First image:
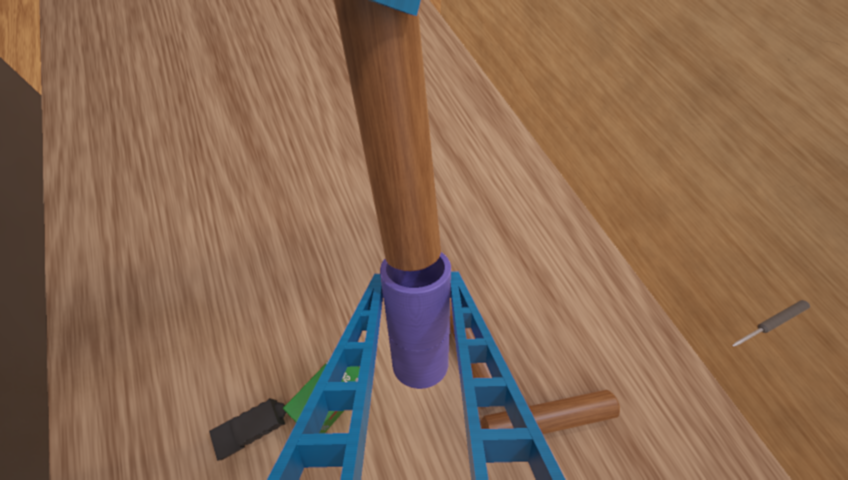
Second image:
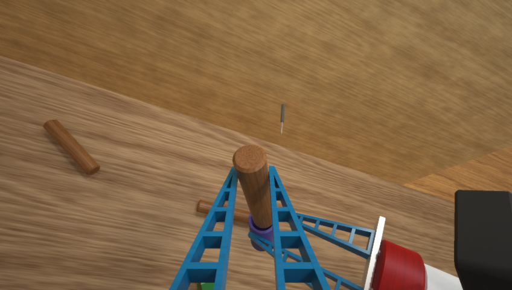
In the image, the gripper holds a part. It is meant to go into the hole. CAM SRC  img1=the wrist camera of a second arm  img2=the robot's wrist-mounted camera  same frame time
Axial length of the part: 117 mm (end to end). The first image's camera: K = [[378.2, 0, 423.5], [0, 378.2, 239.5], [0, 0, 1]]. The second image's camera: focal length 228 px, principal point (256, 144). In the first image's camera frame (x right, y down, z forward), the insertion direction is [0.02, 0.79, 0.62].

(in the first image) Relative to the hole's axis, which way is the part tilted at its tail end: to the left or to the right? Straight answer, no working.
left
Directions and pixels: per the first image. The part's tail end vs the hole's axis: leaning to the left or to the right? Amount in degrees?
4° left
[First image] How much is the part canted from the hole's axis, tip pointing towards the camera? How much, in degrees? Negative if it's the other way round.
4
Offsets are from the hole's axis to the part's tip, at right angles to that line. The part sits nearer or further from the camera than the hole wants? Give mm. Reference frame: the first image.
Nearer, 2.1 mm.
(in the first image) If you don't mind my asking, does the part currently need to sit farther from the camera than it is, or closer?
farther
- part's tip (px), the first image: (413, 256)
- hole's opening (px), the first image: (415, 266)
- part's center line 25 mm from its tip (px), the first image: (405, 203)
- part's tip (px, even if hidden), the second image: (263, 217)
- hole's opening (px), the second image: (262, 219)
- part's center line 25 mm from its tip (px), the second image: (261, 208)
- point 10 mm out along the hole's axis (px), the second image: (262, 215)
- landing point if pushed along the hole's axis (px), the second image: (263, 220)
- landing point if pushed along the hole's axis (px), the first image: (414, 270)
